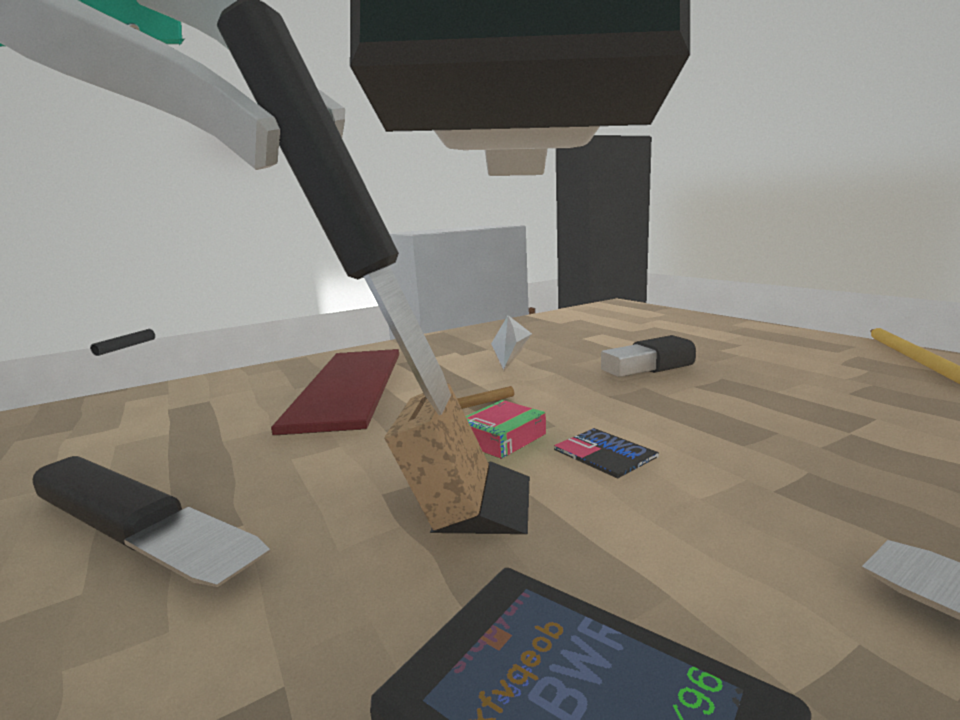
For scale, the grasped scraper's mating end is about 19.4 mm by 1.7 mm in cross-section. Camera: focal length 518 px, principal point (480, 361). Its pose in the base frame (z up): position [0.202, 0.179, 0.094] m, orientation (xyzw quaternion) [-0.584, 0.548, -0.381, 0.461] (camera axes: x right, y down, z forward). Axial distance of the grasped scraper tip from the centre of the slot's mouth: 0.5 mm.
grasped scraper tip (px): (445, 404)
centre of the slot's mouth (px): (418, 407)
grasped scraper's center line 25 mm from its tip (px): (407, 329)
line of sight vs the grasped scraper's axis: 75.2 deg
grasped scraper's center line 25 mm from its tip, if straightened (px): (408, 329)
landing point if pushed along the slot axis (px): (446, 406)
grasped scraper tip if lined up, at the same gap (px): (418, 406)
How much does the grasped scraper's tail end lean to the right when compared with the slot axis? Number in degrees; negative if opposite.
-0.6
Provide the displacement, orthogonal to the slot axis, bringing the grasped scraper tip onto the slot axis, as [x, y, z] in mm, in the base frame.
[10.0, 11.0, -4.2]
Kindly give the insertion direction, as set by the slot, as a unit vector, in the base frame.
[0.00, -0.36, -0.93]
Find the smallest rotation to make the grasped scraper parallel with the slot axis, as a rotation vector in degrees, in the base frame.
[1, 0, 0]
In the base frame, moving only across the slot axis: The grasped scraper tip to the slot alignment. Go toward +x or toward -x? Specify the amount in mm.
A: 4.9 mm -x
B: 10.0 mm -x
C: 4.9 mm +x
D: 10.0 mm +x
D
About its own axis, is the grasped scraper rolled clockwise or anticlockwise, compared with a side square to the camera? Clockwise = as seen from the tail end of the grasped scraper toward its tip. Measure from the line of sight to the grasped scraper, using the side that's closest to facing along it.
clockwise
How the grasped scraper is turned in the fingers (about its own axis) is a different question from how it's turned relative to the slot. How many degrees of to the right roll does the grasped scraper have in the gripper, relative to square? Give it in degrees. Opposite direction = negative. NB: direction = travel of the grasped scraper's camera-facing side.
31.2
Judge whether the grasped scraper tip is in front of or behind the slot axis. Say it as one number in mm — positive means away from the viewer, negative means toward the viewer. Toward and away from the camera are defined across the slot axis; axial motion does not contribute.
-13.4
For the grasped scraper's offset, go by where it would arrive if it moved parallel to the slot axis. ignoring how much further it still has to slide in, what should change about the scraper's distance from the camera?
make it farther
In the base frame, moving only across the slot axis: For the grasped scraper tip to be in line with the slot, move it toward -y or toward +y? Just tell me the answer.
+y
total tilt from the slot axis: 0.8 deg
